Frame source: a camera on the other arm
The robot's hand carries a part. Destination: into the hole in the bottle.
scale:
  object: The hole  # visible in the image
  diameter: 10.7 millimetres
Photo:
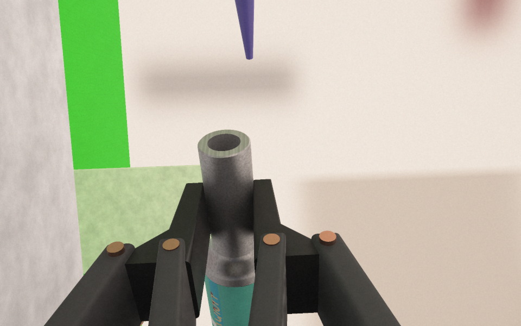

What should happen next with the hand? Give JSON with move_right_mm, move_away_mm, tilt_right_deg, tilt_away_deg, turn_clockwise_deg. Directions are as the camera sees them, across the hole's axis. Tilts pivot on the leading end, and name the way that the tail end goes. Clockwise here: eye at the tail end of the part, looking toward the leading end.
{"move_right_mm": -9.7, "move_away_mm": 5.6, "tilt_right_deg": 1, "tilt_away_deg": 8, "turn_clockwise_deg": 0}
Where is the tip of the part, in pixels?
(249, 57)
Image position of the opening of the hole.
(223, 142)
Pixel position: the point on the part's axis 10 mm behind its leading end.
(246, 22)
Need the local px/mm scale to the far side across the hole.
1.6
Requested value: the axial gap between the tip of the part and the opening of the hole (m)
0.0292 m
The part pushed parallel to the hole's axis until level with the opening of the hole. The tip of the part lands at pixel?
(255, 148)
